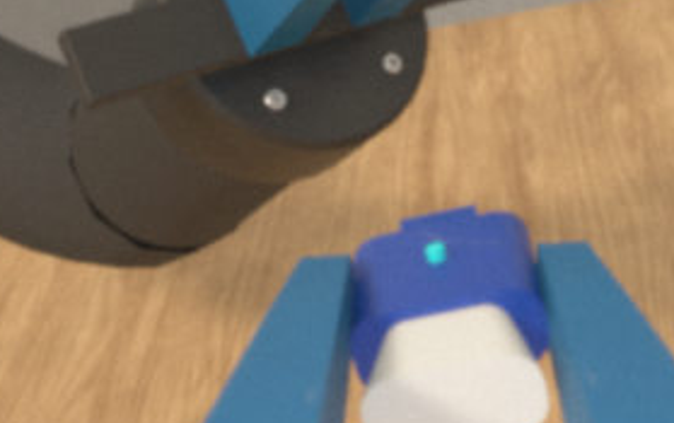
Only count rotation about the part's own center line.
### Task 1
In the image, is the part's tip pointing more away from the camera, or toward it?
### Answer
away
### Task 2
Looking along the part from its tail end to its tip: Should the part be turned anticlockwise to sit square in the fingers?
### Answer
no
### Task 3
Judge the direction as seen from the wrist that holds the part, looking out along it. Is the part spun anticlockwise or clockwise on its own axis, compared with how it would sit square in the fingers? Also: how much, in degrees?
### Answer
anticlockwise, 9.1 degrees
